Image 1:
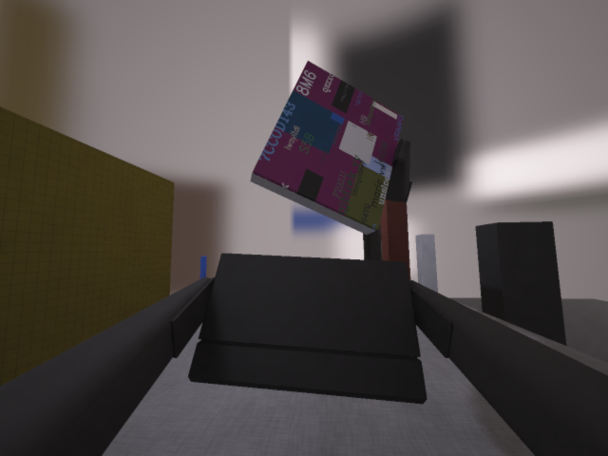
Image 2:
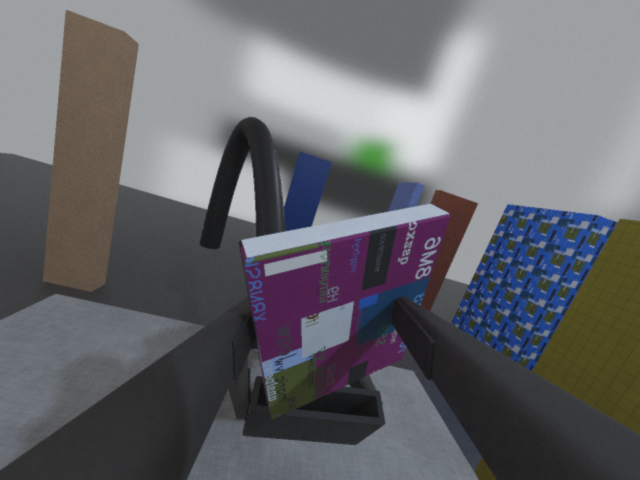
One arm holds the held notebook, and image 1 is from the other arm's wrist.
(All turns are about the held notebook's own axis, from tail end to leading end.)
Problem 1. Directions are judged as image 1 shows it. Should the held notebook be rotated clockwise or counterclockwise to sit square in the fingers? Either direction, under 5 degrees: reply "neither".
counterclockwise
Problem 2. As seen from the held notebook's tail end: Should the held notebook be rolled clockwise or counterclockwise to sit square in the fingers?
clockwise
